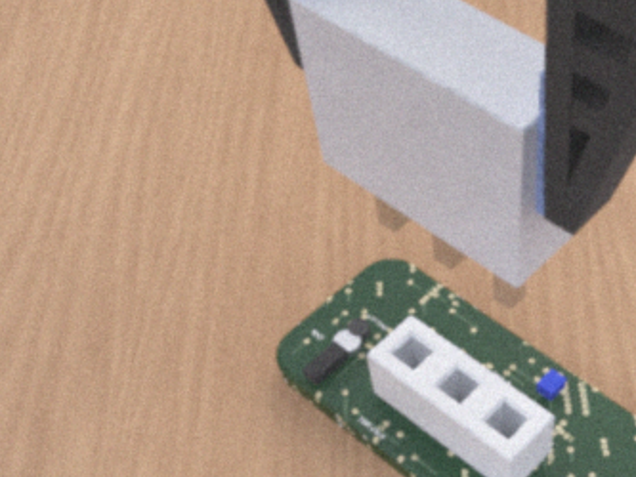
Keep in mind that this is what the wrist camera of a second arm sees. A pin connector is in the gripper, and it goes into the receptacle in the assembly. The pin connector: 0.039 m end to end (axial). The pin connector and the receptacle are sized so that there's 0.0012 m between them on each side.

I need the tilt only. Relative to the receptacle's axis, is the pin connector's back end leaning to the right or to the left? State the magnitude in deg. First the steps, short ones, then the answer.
Lower end at (450, 257)
30 mm back along its center line: (440, 96)
If it were straight, that would be at (440, 96)
The difference has a component of 0.2 px to the right
At about 7.91 px/mm, that's 0.2 / 7.91 = 0.0 mm
Its back end leans asin(0.0 / 30) = 0° that way
Answer: 0°

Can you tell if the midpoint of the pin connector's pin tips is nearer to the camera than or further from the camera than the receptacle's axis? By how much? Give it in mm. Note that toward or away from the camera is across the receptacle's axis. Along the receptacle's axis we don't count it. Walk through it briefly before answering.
Lower end at (450, 257), receptacle at (458, 384)
Gap along the axis ≈ 34.7 mm
Pushed straight in, it lands at (457, 381)
Its miss has a component of 2.8 px further from the camera
Scale that way ≈ 4.36 px/mm
Offset = 2.8 / 4.36 = 0.6 mm
Answer: 0.6 mm further

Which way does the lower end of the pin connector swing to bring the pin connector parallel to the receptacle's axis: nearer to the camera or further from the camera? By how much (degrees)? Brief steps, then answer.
Lower end at (450, 257)
30 mm back along its center line: (440, 96)
If it were straight, that would be at (440, 96)
The difference has a component of 0.2 px further from the camera
At about 5.34 px/mm, that's 0.2 / 5.34 = 0.0 mm
Its back end leans asin(0.0 / 30) = 0° that way
Answer: 0°

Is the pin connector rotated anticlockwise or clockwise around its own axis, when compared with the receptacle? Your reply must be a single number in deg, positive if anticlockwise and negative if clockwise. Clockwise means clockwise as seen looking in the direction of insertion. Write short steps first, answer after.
Across its lower end, its midline runs from (386, 215) to (518, 303)
Matched to the receptacle, that would run from (386, 215) to (518, 303)
So it's rolled about 0°
Answer: 0
